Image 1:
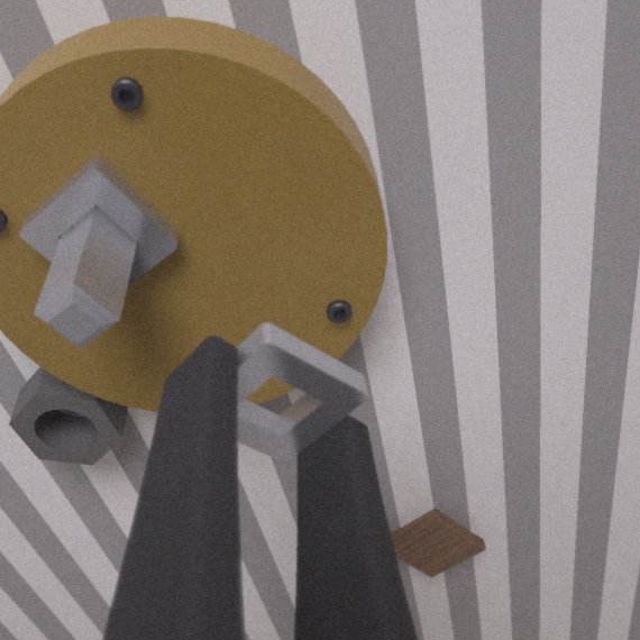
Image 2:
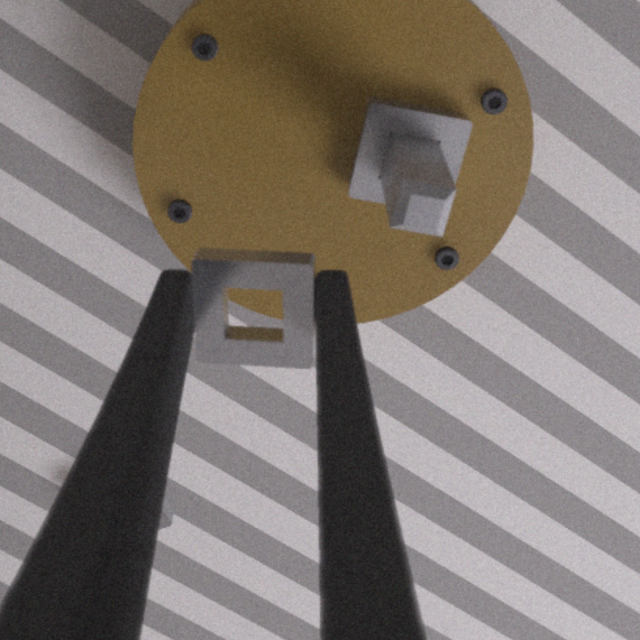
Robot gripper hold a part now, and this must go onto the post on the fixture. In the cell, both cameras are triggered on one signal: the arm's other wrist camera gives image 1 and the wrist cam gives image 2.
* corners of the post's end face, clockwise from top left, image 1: [47, 322], [72, 302], [102, 326], [77, 344]
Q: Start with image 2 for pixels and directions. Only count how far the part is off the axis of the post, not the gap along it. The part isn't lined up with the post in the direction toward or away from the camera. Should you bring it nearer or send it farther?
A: Nearer
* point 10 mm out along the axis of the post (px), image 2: [430, 236]
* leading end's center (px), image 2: [257, 301]
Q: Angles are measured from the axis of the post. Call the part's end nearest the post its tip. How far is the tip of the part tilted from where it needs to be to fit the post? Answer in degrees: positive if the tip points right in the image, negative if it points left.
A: +5°
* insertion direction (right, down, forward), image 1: [0.00, -0.70, 0.72]
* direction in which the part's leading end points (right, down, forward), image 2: [0.12, -0.40, 0.91]
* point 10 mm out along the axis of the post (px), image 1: [63, 362]
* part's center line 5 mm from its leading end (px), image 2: [253, 315]
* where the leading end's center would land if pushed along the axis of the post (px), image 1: [274, 358]
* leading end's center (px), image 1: [274, 386]
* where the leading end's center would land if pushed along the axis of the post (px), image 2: [258, 282]
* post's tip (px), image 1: [74, 324]
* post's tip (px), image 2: [424, 212]
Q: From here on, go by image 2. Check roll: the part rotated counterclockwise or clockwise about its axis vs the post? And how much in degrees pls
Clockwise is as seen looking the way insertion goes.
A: 11 degrees counterclockwise
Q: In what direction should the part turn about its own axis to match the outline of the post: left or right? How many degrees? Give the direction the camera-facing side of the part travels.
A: 11 degrees right
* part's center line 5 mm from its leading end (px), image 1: [276, 407]
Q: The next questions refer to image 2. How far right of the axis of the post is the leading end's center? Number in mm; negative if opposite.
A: -34
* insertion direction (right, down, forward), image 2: [0.02, -0.41, 0.91]
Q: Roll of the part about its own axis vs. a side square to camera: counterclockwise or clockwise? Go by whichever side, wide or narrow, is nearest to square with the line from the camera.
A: counterclockwise
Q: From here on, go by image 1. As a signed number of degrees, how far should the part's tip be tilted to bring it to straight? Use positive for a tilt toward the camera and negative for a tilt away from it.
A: -3°
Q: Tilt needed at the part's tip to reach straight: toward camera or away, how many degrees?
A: Away, 3°
